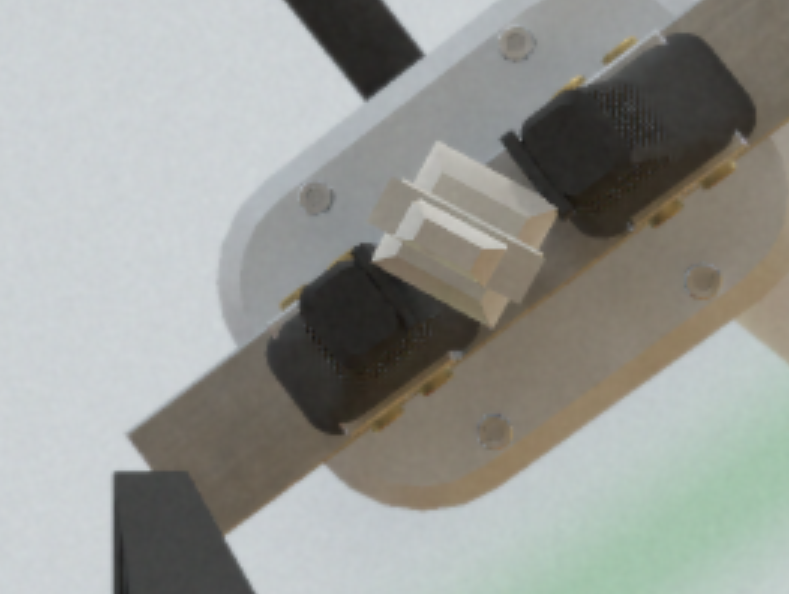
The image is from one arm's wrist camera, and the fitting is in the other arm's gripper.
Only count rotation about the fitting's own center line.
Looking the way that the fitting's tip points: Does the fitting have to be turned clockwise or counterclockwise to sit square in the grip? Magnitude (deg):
24 degrees counterclockwise
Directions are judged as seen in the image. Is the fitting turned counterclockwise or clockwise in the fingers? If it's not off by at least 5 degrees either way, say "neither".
Counterclockwise
